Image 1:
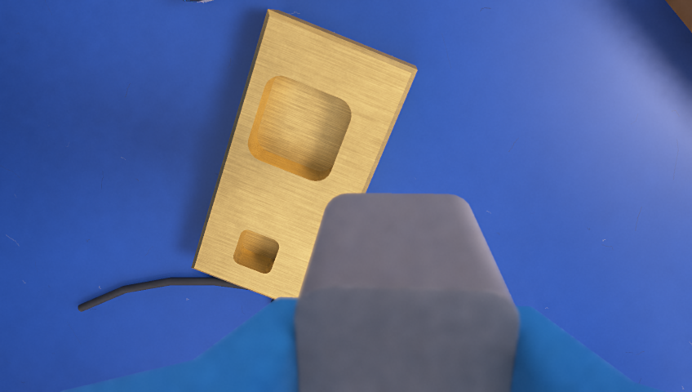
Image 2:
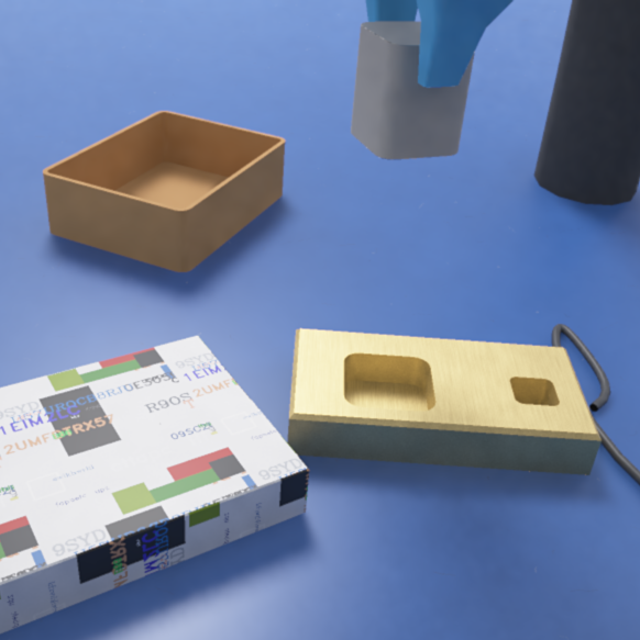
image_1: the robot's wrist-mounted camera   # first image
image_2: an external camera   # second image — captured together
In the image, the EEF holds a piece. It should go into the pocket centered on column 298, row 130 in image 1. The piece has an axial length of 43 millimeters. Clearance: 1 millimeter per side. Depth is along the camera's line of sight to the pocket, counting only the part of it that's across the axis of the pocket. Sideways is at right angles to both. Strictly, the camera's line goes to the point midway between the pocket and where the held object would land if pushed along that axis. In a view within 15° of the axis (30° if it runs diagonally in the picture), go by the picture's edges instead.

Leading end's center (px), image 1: [396, 260]
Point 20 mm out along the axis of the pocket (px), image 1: [288, 141]
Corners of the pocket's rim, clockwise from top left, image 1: [269, 70], [356, 104], [325, 186], [243, 154]
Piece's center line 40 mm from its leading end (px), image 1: [402, 369]
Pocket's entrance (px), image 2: [388, 380]
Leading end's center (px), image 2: [403, 142]
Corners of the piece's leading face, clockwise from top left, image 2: [345, 129], [423, 125], [463, 155], [381, 161]
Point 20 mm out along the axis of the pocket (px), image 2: [394, 341]
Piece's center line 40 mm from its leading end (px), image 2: [416, 40]
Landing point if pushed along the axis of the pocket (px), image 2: [378, 324]
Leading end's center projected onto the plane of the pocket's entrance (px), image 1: [395, 162]

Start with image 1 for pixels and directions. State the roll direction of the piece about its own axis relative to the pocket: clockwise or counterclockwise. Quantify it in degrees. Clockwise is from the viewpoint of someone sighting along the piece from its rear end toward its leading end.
Counterclockwise, 22 degrees

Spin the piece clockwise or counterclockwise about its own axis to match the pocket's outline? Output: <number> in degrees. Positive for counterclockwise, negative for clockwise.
-22

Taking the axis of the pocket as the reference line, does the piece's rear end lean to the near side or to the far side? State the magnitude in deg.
0 degrees

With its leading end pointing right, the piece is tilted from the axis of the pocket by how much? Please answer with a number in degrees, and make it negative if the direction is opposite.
-1
